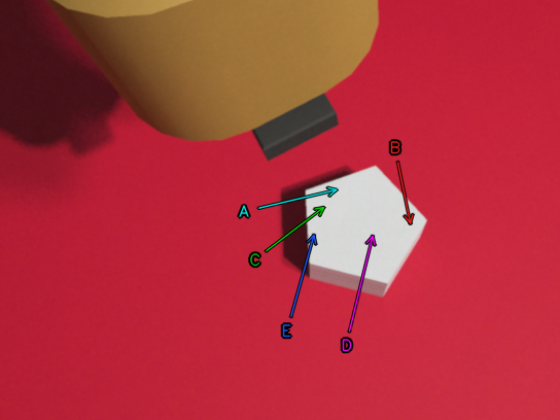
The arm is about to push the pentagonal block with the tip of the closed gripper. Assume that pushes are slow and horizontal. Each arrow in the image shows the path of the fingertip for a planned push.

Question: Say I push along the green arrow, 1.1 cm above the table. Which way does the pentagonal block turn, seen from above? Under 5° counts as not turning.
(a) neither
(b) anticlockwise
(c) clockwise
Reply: c

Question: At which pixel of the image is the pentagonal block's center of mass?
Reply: (359, 232)

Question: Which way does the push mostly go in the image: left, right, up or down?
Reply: right
